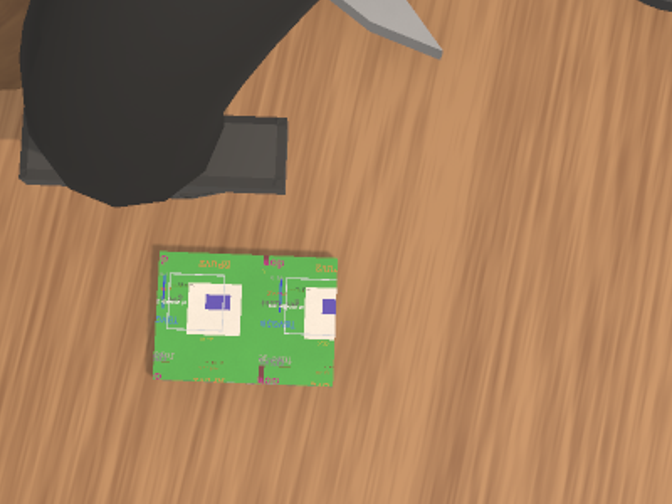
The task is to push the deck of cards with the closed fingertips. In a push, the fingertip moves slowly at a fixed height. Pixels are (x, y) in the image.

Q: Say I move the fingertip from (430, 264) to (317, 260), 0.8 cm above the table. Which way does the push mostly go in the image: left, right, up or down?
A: left

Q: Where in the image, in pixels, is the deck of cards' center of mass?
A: (246, 319)

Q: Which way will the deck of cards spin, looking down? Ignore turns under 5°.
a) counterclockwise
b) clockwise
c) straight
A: a
